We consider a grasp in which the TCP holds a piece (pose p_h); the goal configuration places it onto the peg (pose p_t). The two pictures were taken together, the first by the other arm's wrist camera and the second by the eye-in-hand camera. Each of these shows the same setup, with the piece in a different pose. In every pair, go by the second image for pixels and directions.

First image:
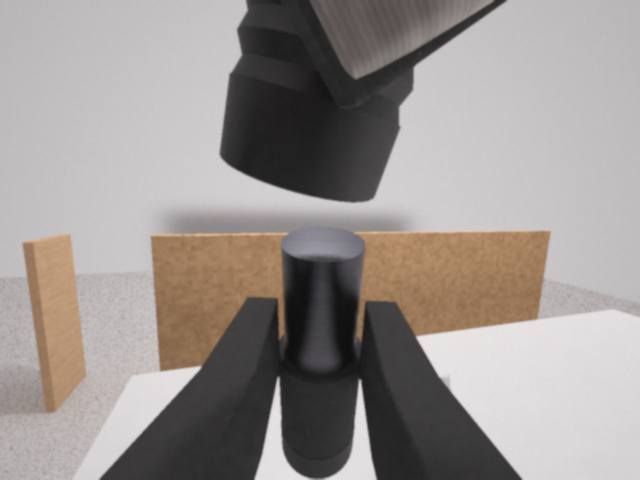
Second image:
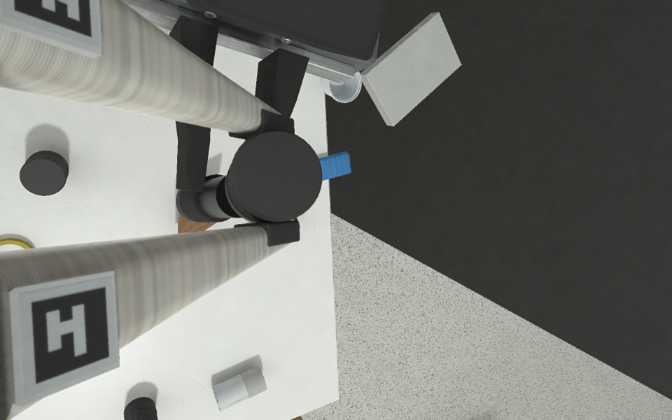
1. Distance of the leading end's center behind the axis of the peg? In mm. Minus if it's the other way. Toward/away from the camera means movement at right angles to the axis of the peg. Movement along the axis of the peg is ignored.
5.2
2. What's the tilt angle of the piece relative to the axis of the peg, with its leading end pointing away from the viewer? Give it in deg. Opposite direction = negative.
14
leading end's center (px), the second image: [263, 186]

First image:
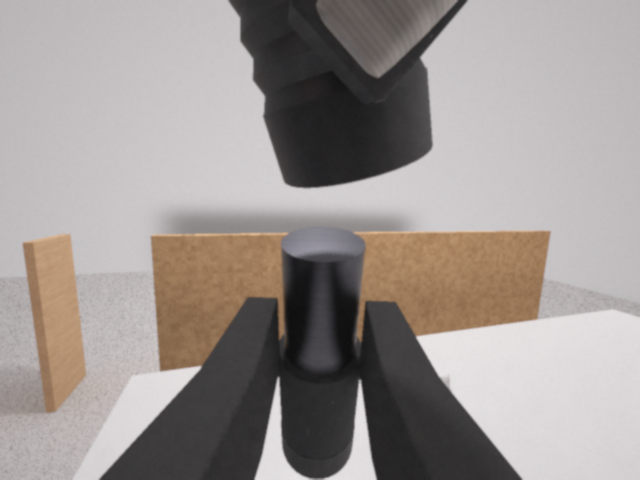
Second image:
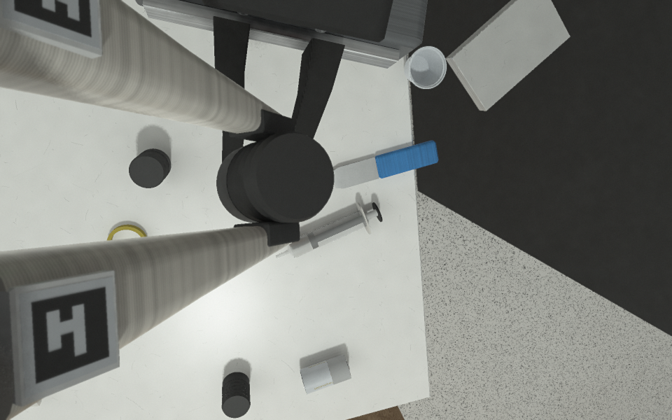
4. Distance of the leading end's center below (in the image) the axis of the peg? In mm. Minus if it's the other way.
0.2
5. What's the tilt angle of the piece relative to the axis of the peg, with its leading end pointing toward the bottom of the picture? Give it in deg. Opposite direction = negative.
1
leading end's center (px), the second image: [254, 184]

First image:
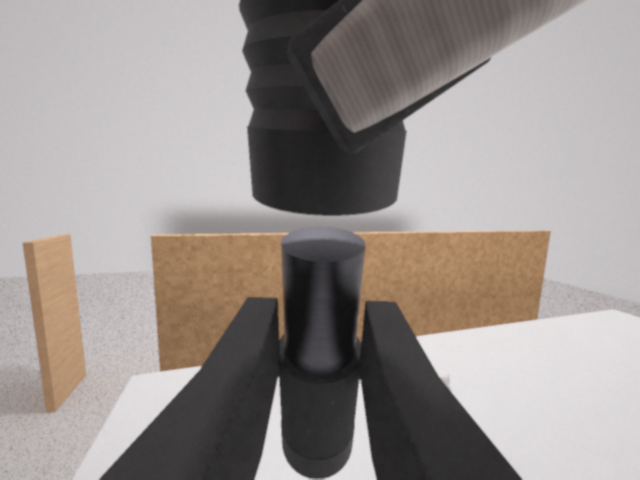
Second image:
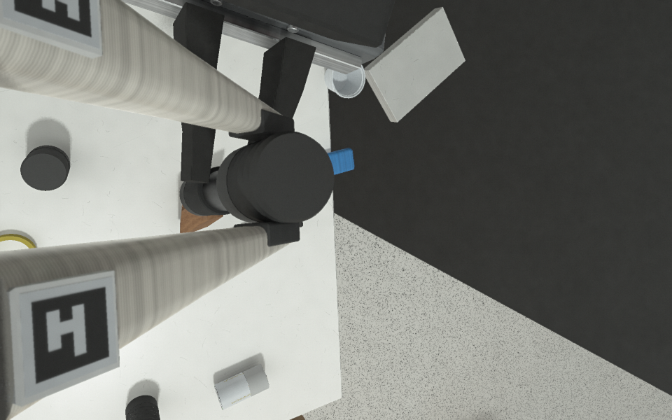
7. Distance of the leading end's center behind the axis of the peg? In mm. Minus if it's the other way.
0.0
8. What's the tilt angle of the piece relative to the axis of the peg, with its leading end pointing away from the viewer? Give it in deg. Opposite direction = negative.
0
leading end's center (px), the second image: [254, 184]

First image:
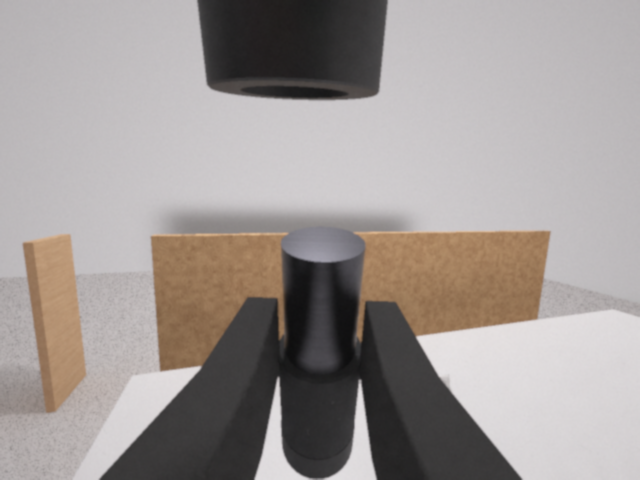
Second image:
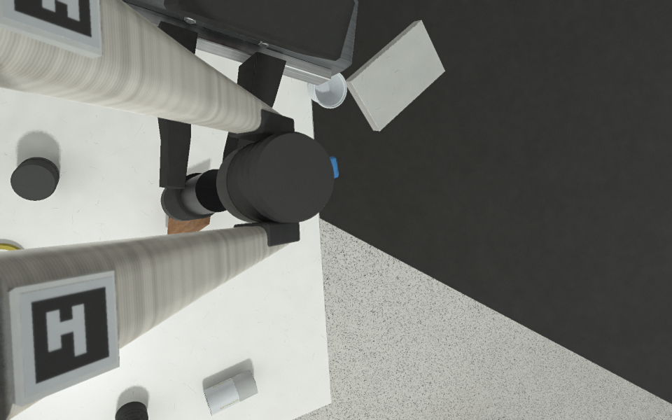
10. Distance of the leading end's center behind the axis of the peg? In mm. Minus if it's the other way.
5.4
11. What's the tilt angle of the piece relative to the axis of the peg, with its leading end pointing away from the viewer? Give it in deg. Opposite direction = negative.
1
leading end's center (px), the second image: [254, 184]
